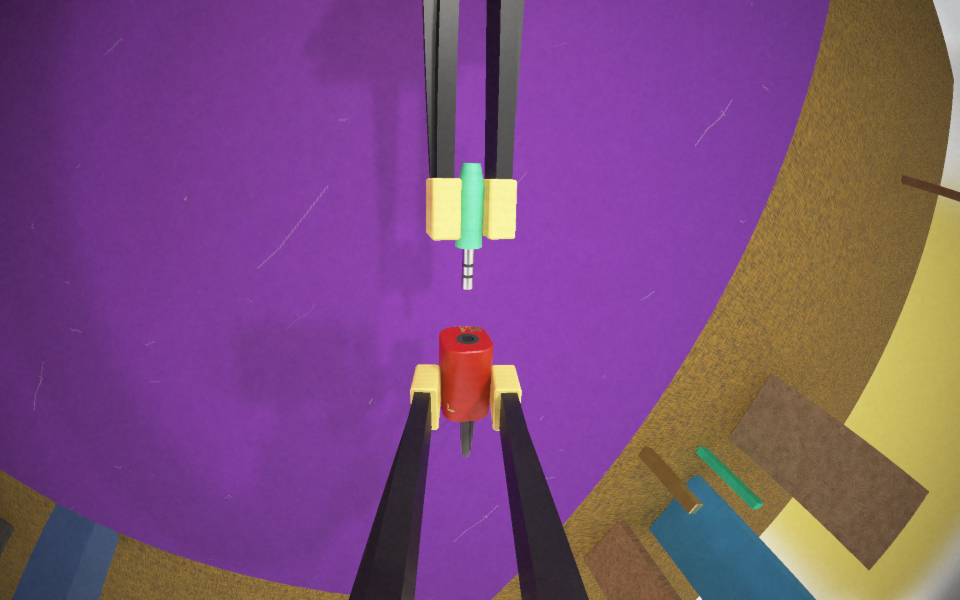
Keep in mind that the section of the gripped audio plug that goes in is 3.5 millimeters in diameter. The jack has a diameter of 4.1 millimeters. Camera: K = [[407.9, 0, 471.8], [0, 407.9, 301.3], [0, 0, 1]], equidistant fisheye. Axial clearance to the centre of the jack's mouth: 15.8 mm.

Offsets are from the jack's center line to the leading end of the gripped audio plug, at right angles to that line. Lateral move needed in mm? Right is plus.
0.8 mm
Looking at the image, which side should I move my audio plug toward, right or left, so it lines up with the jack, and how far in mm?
Right, 0.8 mm
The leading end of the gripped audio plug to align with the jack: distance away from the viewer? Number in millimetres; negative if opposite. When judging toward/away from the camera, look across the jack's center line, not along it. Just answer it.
-3.1
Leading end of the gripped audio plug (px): (466, 289)
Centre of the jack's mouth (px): (467, 338)
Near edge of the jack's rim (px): (467, 341)
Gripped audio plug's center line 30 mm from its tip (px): (470, 193)
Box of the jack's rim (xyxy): [461, 336, 474, 341]
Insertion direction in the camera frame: [-0.04, 0.93, 0.37]
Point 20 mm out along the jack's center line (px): (469, 279)
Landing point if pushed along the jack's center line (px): (465, 334)
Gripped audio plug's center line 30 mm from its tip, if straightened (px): (470, 193)
